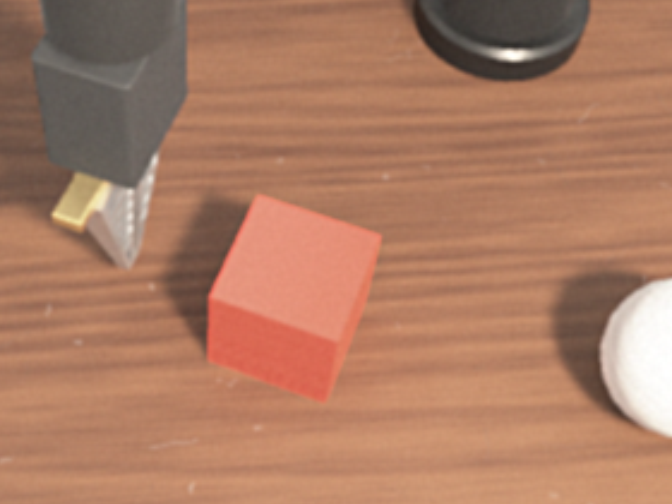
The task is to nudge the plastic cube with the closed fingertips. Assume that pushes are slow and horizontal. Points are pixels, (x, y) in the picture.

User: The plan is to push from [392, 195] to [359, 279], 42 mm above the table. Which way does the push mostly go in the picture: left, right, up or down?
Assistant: down

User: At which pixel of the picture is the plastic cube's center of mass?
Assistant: [291, 300]

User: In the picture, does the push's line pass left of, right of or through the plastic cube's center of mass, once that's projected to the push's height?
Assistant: Right of it

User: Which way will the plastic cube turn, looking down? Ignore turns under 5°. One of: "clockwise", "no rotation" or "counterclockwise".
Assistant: clockwise
